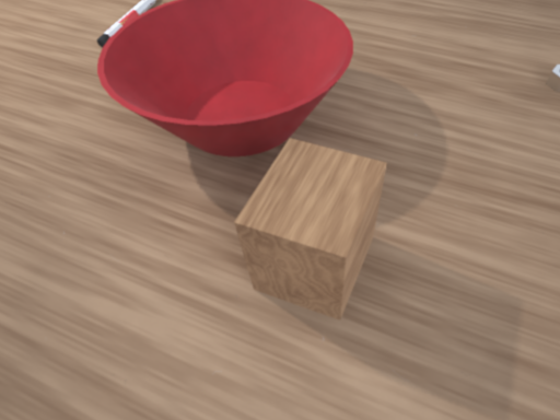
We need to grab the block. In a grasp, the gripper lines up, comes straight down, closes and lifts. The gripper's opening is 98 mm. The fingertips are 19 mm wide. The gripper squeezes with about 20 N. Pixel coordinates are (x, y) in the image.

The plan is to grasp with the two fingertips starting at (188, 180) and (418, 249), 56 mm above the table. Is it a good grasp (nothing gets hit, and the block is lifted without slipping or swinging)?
No.
